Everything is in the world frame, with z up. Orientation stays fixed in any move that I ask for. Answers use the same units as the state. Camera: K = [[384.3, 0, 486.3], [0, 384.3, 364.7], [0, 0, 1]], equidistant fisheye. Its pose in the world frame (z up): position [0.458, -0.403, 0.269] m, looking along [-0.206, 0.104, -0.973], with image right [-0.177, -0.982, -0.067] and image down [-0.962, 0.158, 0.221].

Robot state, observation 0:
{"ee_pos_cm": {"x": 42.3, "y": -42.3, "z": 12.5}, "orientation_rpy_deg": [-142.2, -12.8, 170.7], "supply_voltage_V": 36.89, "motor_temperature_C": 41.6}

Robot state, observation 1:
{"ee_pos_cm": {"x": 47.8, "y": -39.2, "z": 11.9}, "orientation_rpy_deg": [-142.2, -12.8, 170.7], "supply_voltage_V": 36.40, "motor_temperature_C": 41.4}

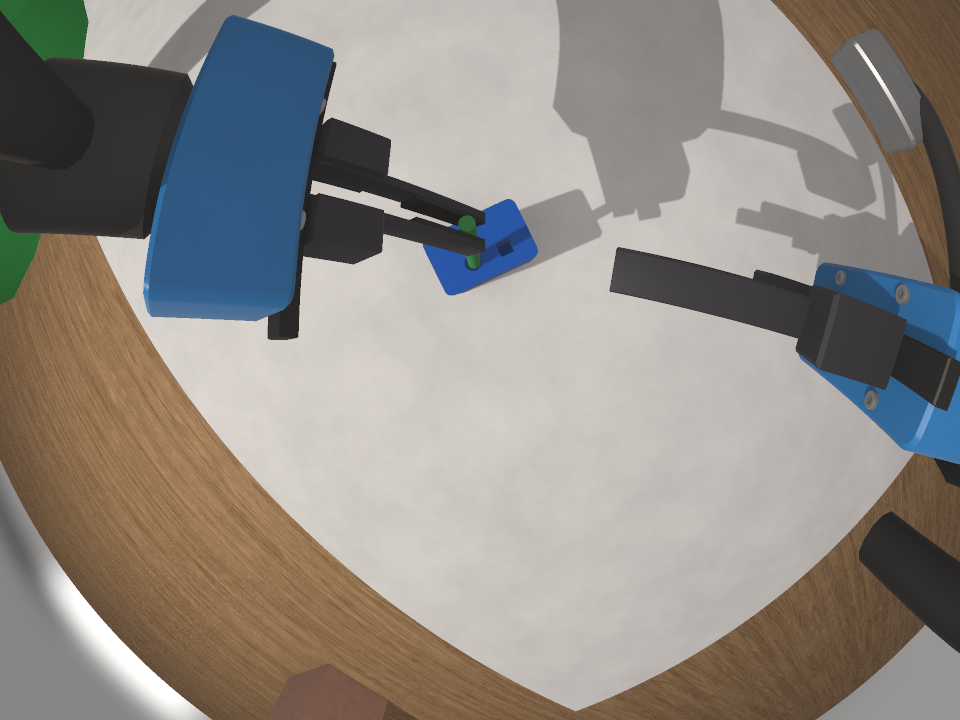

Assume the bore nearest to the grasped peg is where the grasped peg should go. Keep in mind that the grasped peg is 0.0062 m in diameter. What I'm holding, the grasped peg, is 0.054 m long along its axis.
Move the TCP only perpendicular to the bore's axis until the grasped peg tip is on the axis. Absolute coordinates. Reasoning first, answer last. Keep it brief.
Now at {"x": 47.8, "y": -39.2, "z": 11.9}
Move by {"x": 0.0, "y": 0.1, "z": 0.0}
x: 47.8 + 0.0 = 47.8
y: -39.2 + 0.1 = -39.1
z: 11.9 + 0.0 = 11.9
Answer: {"x": 47.8, "y": -39.1, "z": 11.9}
